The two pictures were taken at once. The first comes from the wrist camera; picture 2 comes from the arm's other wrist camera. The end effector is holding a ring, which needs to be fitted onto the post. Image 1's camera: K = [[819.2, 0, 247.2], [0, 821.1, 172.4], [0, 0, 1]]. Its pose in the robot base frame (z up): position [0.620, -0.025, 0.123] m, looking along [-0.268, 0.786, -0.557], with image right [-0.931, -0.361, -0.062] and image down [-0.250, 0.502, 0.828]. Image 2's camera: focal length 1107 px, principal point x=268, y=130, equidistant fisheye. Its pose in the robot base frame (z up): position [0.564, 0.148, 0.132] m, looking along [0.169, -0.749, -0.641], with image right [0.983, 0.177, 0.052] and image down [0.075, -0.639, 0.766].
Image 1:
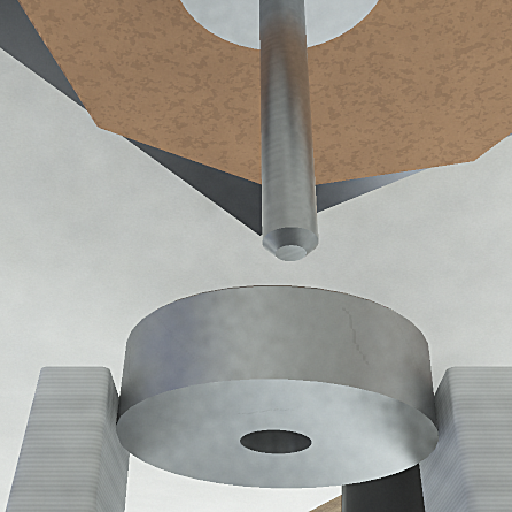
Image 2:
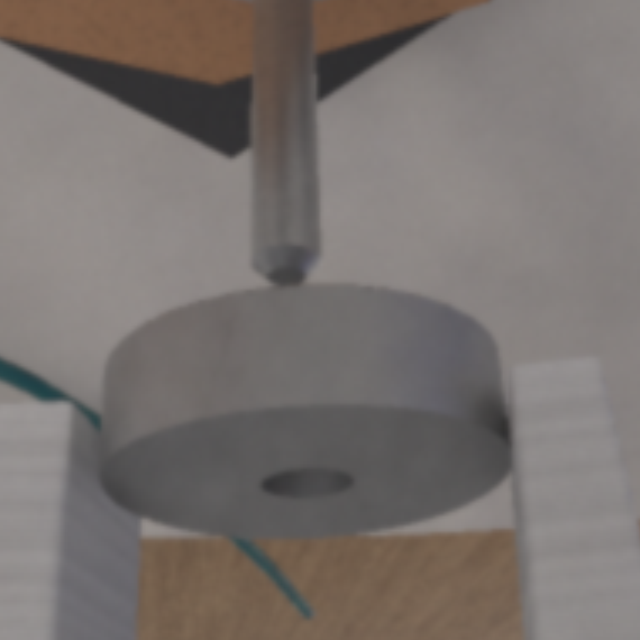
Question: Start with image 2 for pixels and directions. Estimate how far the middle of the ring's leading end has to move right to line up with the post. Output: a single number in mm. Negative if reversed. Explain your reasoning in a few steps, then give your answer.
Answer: Leading end at x=302, y=377, post at x=286, y=277
Gap along the axis ≈ 12.4 mm
Pushed straight on, it lands at x=300, y=259
Its miss has a component of 14.4 px right
Scale that way ≈ 10.28 px/mm
Offset = 14.4 / 10.28 = 1.4 mm
Final answer: -1.4
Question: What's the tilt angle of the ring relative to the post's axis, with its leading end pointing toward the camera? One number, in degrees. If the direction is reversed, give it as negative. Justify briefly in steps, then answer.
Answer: Leading end at x=302, y=377
10 mm back along its center line: x=307, y=481
If it were straight, that would be at x=303, y=482
The difference has a component of 0.2 px toward the camera
At about 3.6 px/mm, that's 0.2 / 3.6 = 0.1 mm
Its rear end leans asin(0.1 / 10) = 1° that way, so its leading end points away from the camera
Final answer: -1
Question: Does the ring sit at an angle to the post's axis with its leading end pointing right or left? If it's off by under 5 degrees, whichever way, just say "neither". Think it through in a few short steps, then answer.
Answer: Leading end at x=302, y=377
10 mm back along its center line: x=307, y=481
If it were straight, that would be at x=303, y=482
The difference has a component of 3.5 px right
At about 11.58 px/mm, that's 3.5 / 11.58 = 0.3 mm
Its rear end leans asin(0.3 / 10) = 2° that way, so its leading end points left
Final answer: neither
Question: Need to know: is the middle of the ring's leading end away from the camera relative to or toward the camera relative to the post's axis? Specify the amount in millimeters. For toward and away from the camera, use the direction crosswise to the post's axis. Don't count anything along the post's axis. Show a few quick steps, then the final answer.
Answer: Image 2: leading end at x=302, y=377, post at x=286, y=277
Image 1: leading end at x=276, y=356, post at x=290, y=253
Let g be the gap along the axis, d the offset away from image 2's camera, and s the offset to the right in image 2
s ≈ 1.4 mm
In image 2 it looks 9.2 mm out along the axis: 0.87 g + 0.49 d = 9.2
In image 1 it looks 12.2 mm out along the axis: 0.86 g - 0.5 d - 0.12 s = 12.2
Solving: g = 12.4 mm, d = -3.3 mm
Final answer: toward, 3.3 mm
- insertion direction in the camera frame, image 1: [0.00, -0.80, 0.60]
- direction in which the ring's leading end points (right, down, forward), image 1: [0.03, -0.80, 0.60]
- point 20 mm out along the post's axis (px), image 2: x=287, y=469
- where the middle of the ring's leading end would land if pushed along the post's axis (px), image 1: x=274, y=266
